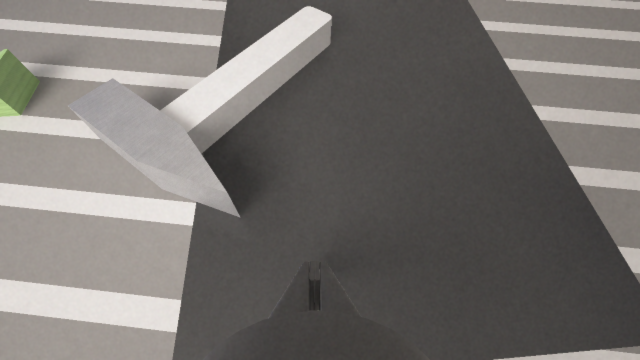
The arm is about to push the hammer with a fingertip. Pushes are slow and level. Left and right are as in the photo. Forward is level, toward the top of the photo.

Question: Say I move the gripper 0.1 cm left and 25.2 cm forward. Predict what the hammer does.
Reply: It slides, and turns counterclockwise by about 10° (seen from above).

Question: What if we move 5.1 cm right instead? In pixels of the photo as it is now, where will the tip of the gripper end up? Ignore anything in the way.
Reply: (412, 275)

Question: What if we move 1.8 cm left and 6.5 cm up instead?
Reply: (261, 226)

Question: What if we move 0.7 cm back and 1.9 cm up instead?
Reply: (314, 279)
